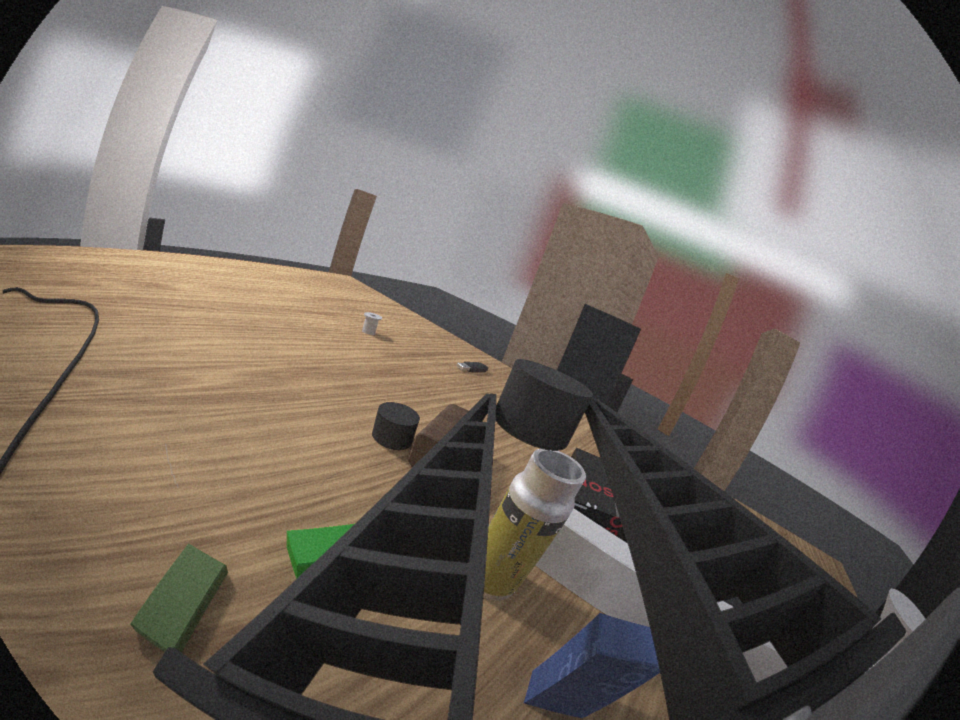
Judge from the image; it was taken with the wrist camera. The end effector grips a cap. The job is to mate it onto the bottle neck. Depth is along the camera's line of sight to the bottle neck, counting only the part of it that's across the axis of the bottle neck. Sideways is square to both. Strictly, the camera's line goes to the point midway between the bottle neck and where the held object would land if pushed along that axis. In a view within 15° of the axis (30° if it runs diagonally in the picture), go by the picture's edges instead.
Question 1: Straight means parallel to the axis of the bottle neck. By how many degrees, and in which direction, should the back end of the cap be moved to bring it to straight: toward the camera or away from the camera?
3°, toward the camera
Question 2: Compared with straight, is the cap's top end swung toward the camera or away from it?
The top end is swung away from the camera.
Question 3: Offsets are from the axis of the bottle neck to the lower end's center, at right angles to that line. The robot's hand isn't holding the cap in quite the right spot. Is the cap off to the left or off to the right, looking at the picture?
It's off to the left.
